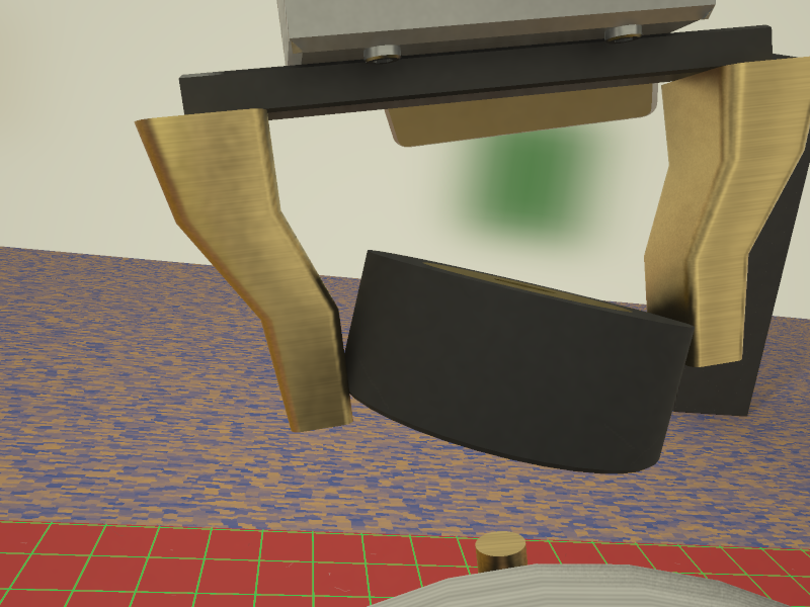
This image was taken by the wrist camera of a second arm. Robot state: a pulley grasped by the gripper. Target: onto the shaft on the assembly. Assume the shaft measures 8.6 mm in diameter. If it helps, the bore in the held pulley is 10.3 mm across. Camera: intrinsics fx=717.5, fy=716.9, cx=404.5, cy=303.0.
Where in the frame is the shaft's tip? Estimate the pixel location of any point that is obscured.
[500, 543]
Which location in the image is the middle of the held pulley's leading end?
[494, 412]
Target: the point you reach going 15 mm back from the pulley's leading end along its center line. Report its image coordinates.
[516, 323]
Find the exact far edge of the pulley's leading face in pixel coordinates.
[486, 382]
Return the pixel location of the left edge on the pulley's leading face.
[341, 375]
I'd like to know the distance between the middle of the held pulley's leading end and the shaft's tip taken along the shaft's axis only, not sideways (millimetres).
24.5
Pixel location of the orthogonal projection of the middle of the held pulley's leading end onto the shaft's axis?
[487, 406]
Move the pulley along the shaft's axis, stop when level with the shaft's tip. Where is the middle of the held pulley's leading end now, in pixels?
[507, 553]
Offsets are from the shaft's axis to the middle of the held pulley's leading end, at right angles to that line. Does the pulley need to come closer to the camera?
No.
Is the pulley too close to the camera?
Yes.
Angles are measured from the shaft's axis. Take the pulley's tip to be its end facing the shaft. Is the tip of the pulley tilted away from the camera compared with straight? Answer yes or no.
no
